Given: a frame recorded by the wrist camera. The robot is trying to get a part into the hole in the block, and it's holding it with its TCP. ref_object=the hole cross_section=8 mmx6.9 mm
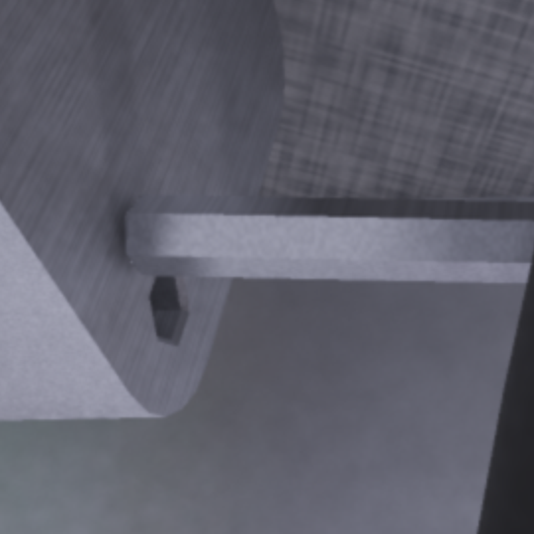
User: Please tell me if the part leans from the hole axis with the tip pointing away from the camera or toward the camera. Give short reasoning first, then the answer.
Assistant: If it were straight, the part would be seen about 64° from end-on
It's seen about 67° from end-on
Its rear end leans 67 - 64 = 3° away from the camera, so its tip points toward the camera
Final answer: Toward

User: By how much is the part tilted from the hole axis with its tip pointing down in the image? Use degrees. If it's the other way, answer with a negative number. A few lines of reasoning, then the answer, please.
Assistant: Tip at (137, 234)
30 mm back along its center line: (454, 240)
If it were straight, that would be at (451, 223)
The difference has a component of 17.3 px down in the image
At about 10.77 px/mm, that's 17.3 / 10.77 = 1.6 mm
Its rear end leans asin(1.6 / 30) = 3° that way, so its tip points up in the image
Final answer: -3

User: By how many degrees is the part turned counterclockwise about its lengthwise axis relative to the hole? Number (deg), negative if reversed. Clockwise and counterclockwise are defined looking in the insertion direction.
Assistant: -17

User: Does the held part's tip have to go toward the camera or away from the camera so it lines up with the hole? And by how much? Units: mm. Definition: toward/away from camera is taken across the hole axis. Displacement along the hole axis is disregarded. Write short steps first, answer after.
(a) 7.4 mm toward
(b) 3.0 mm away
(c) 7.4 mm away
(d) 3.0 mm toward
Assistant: Tip at (137, 234), hole at (170, 303)
Gap along the axis ≈ 0.4 mm
Pushed straight in, it lands at (133, 234)
Its miss has a component of 34.7 px toward the camera
Scale that way ≈ 4.7 px/mm
Offset = 34.7 / 4.7 = 7.4 mm
Final answer: c

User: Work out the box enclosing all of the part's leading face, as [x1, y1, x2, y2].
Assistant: [124, 201, 149, 267]

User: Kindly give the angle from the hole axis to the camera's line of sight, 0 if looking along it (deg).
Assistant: 65°

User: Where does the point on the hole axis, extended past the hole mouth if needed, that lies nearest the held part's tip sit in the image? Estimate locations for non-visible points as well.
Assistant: (174, 303)
